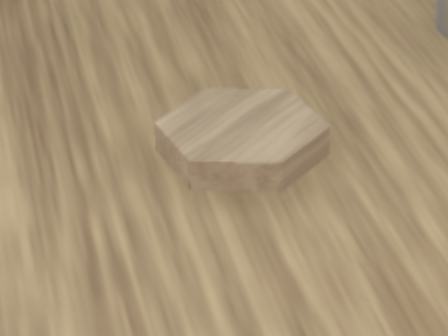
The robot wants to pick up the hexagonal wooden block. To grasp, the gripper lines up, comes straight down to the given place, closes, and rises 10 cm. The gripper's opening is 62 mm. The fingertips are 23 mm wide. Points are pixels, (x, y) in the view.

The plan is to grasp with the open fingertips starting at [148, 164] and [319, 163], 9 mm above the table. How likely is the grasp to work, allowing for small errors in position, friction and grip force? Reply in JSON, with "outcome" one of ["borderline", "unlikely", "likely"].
{"outcome": "borderline"}
